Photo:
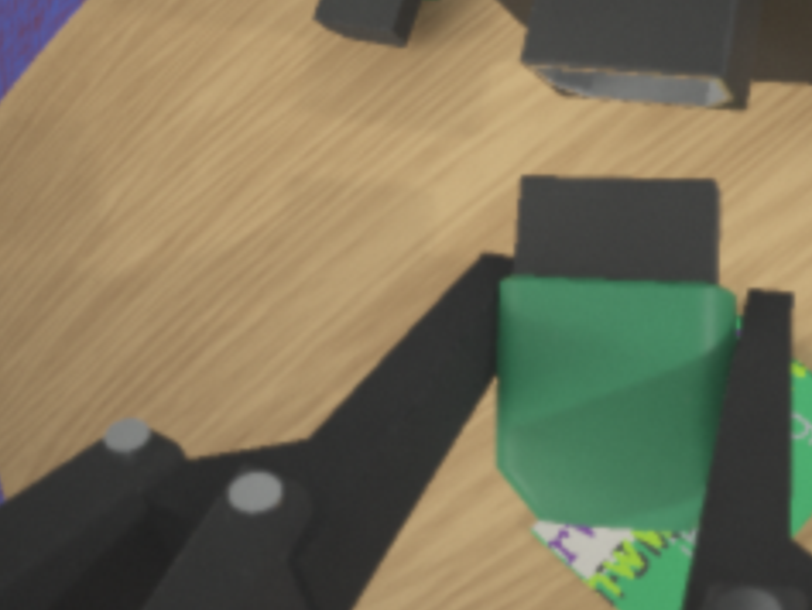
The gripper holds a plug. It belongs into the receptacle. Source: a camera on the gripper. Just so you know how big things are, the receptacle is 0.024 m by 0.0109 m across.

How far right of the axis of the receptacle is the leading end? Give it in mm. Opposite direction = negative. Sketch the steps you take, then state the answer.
Leading end at (624, 186), receptacle at (634, 87)
Gap along the axis ≈ 13.0 mm
Pushed straight in, it lands at (641, 87)
Its miss has a component of 7.1 px right
Scale that way ≈ 7.8 px/mm
Offset = 7.1 / 7.8 = 0.9 mm
Final answer: 0.9
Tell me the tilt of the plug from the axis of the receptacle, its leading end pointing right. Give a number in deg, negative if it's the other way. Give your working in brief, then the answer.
Leading end at (624, 186)
30 mm back along its center line: (617, 432)
If it were straight, that would be at (590, 428)
The difference has a component of 27.4 px right
At about 8.54 px/mm, that's 27.4 / 8.54 = 3.2 mm
Its rear end leans asin(3.2 / 30) = 6° that way, so its leading end points left
Final answer: -6
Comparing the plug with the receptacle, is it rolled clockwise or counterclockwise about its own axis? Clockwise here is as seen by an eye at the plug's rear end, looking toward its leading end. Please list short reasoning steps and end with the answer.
Across its leading end, its midline runs from (533, 184) to (720, 187)
Matched to the receptacle, that would run from (537, 186) to (718, 185)
So it's rolled about 7° clockwise
Final answer: Clockwise
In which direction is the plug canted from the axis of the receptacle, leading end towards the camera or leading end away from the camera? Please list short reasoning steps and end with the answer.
If it were straight, the plug would be seen about 81° from end-on
It's seen about 78° from end-on
Its rear end leans 81 - 78 = 3° towards the camera, so its leading end points away from the camera
Final answer: Away
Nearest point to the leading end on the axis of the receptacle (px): (617, 186)
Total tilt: 7°
